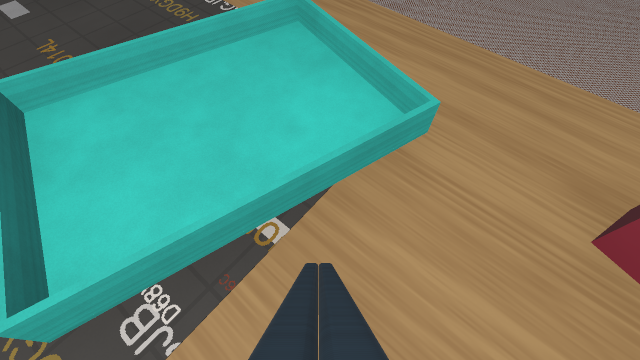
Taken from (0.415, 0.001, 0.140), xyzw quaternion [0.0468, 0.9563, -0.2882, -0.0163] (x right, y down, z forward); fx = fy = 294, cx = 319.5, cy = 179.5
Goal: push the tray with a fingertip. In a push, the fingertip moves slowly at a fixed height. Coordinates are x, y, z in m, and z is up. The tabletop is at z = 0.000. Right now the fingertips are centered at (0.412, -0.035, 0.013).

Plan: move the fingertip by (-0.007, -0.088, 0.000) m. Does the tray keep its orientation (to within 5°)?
No

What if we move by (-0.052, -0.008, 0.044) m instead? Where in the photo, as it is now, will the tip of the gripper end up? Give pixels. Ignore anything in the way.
(472, 195)

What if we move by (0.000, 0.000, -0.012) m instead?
(318, 280)
